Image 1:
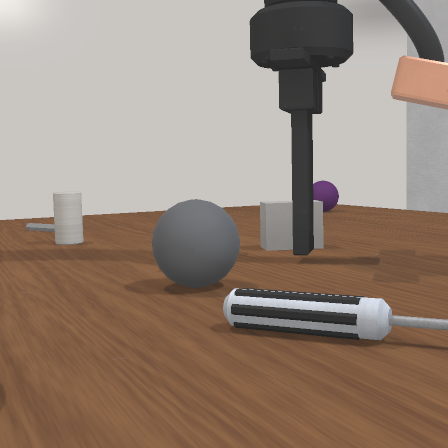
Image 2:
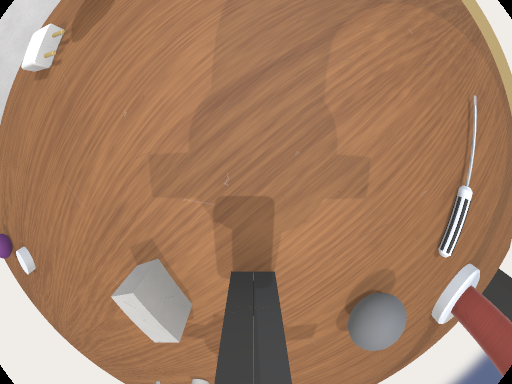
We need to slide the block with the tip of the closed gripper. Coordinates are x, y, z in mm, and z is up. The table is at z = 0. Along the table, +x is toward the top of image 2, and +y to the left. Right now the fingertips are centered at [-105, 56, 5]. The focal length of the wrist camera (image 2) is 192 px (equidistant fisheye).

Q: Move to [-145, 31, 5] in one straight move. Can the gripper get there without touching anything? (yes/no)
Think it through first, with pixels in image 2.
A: Path of the gripper's tip: [253, 277] to [289, 317]
Height above the table: 5 mm to 5 mm
Nothing is in the way.
Answer: yes

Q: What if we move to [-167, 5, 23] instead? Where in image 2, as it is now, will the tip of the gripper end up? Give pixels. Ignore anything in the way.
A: [323, 347]

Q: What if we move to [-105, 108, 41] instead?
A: [145, 313]

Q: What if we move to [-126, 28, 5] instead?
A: [296, 298]

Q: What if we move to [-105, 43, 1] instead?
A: [275, 272]
